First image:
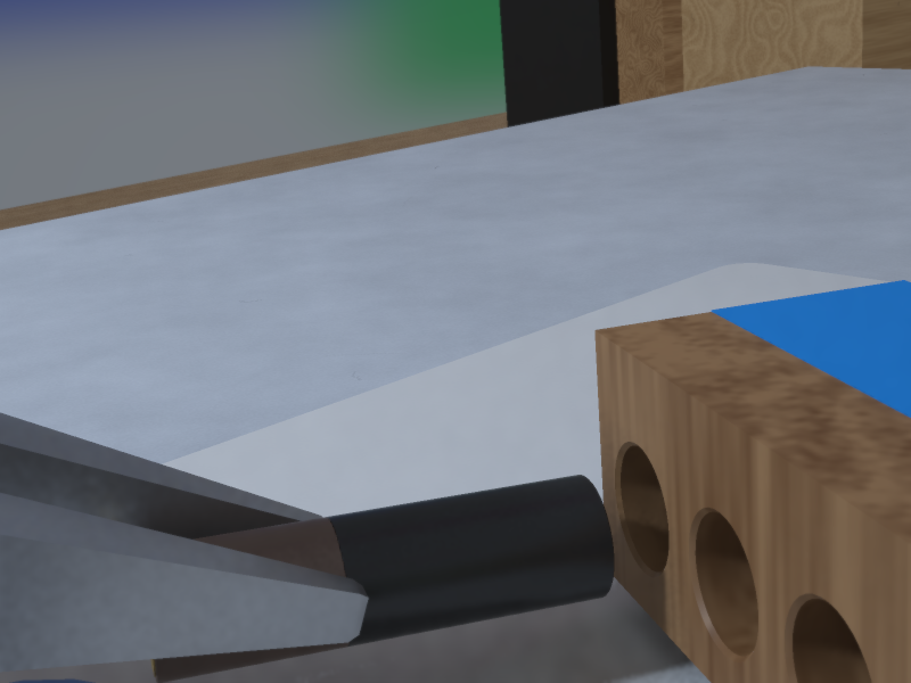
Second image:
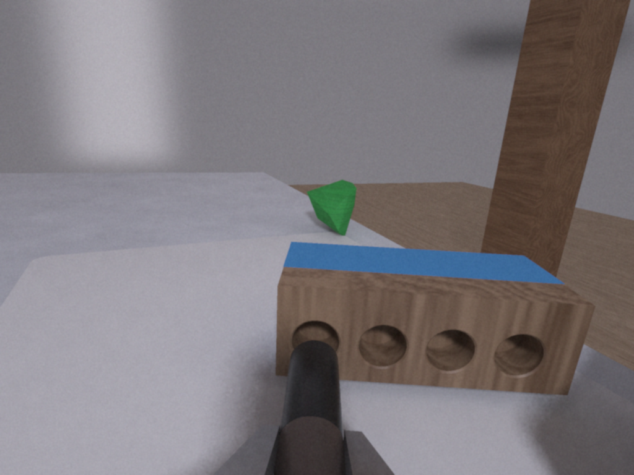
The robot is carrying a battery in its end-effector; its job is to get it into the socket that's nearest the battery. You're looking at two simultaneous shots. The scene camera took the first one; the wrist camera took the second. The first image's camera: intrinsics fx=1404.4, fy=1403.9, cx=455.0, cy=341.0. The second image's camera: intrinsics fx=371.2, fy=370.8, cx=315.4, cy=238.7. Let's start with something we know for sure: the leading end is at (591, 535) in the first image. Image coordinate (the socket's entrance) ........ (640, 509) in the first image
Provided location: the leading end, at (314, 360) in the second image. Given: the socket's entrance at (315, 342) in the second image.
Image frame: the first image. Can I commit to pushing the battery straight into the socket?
Not yet. Shift the battery 0.002 m up in the image and 0.001 m closer to the camera. Then push it straight in.
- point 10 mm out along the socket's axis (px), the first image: (577, 521)
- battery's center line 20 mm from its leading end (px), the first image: (462, 558)
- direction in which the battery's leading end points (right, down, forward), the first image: [0.96, -0.13, 0.26]
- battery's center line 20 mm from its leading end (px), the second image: (312, 397)
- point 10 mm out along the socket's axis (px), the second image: (314, 358)
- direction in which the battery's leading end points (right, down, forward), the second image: [0.02, -0.28, 0.96]
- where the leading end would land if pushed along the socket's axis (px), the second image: (314, 348)
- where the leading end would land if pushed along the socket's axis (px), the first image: (641, 525)

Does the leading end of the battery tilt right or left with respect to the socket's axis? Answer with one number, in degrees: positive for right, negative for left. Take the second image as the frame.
-1

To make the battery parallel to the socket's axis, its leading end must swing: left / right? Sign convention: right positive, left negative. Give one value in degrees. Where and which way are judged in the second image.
+1
